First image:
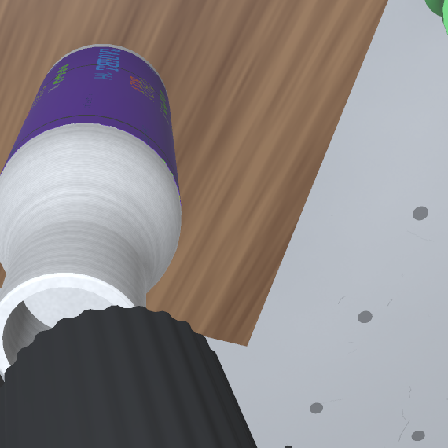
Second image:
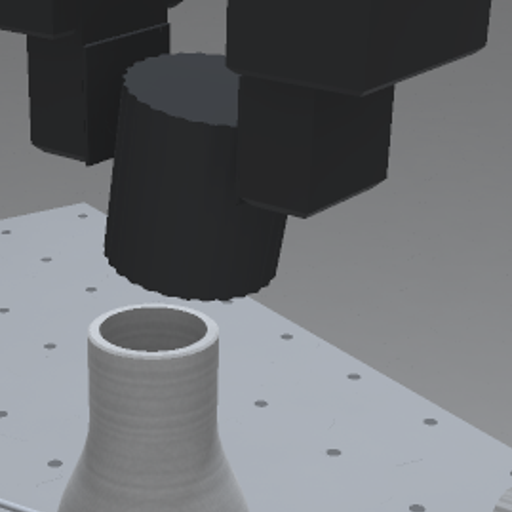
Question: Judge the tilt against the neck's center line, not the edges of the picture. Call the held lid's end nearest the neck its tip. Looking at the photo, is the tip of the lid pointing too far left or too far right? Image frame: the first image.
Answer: It's pointing too far left.
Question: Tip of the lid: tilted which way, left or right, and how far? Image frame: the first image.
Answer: 9.9° to the left
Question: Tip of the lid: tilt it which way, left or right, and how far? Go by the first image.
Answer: 9.9° to the right
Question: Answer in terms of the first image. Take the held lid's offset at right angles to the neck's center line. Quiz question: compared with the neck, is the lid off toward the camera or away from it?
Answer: Toward it
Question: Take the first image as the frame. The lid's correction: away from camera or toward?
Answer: Away from the camera.
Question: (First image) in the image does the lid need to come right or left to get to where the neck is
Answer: left
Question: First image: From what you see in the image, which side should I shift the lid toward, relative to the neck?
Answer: The left
